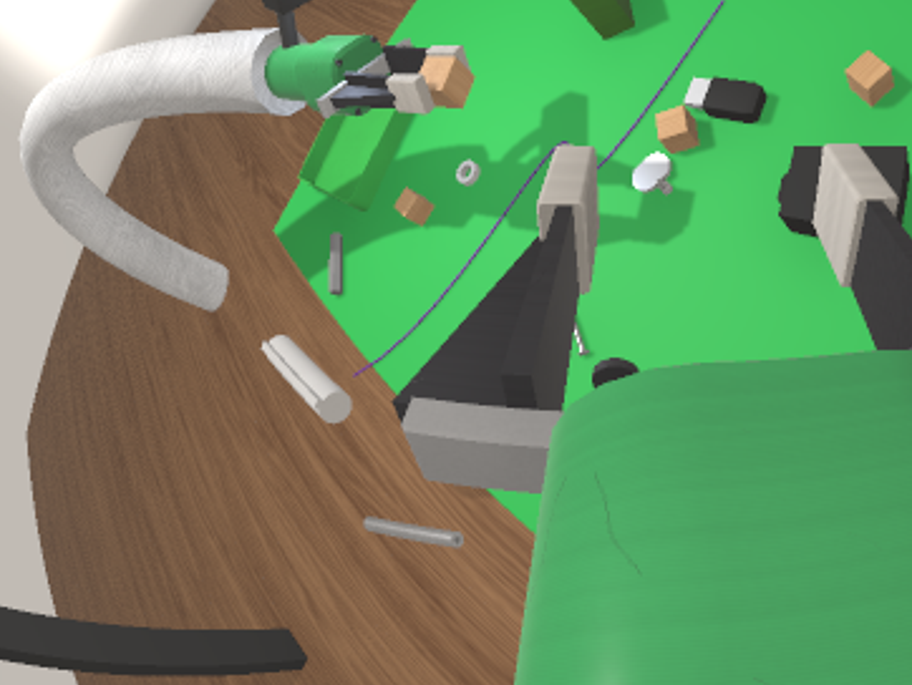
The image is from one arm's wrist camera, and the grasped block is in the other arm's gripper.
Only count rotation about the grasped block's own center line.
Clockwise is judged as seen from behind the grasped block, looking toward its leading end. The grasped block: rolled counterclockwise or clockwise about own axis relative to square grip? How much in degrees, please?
30.9 deg clockwise
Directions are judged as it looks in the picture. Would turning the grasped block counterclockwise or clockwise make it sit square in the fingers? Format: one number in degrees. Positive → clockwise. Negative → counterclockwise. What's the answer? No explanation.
30.9
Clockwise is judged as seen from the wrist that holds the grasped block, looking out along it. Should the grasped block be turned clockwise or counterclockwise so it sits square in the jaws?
Counterclockwise
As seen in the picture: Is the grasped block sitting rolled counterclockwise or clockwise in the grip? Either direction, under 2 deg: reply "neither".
Counterclockwise
